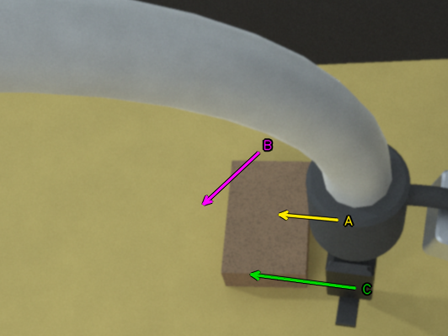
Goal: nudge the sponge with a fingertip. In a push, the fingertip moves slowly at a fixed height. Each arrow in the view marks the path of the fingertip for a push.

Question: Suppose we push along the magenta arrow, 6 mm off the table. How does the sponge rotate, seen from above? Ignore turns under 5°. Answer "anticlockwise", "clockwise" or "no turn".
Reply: anticlockwise
